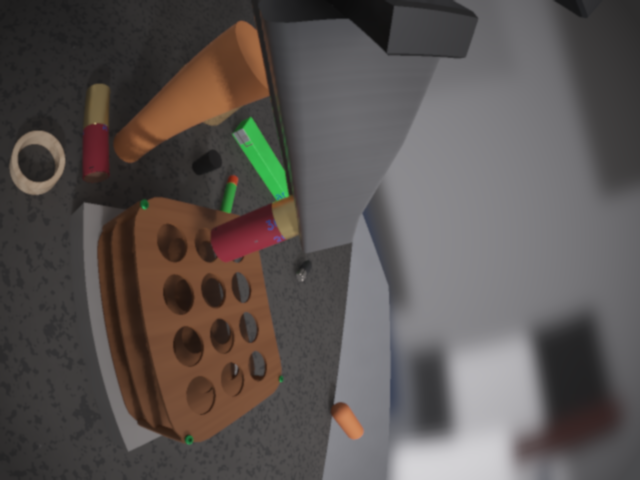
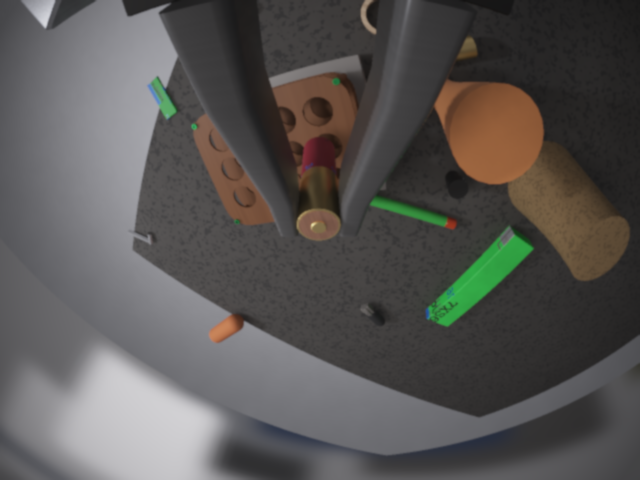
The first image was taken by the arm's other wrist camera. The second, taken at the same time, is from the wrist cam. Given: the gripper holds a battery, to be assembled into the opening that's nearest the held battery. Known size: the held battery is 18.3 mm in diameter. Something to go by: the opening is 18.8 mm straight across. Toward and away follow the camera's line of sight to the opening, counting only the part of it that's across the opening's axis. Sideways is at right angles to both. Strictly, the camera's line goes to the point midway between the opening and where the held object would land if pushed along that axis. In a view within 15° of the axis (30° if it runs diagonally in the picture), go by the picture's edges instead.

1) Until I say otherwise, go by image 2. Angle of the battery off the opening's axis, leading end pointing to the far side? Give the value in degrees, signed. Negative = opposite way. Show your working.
Leading end at (319,150)
50 mm back along its center line: (318,203)
If it were straight, that would be at (298,188)
The difference has a component of 5.8 px to the far side
At about 1.9 px/mm, that's 5.8 / 1.9 = 3.1 mm
Its tail end leans asin(3.1 / 50) = 4° that way, so its leading end points to the near side
=> -4

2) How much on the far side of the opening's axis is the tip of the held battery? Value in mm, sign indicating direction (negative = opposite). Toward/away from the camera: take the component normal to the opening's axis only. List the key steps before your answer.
Image 2: leading end at (319,150), opening at (327,147)
Image 1: leading end at (220,245), opening at (207,245)
Let g be the gap along the axis, d the offset away from image 2's camera, and s the offset to the right in image 2
s ≈ -3.9 mm
In image 2 it looks 3.7 mm out along the axis: 0.36 g + 0.93 d + 0.03 s = 3.7
In image 1 it looks 6.2 mm out along the axis: 0.74 g + 0.38 d + 0.55 s = 6.2
Solving: g = 11.4 mm, d = -0.3 mm
=> -0.3

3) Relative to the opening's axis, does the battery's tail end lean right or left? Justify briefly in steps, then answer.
Leading end at (319,150)
50 mm back along its center line: (318,203)
If it were straight, that would be at (298,188)
The difference has a component of 25.0 px right
At about 2.24 px/mm, that's 25.0 / 2.24 = 11.2 mm
Its tail end leans asin(11.2 / 50) = 13° that way, so its leading end points left
=> Right
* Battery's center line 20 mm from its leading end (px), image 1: (255,230)
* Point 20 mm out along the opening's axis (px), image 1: (236,235)
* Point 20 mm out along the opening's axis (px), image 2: (322,158)
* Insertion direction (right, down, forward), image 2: [0.18, -0.61, 0.77]
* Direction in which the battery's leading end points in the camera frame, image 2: [0.00, -0.73, 0.68]
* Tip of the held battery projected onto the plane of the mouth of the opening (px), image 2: (322,144)
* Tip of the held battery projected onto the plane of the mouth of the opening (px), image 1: (204,250)
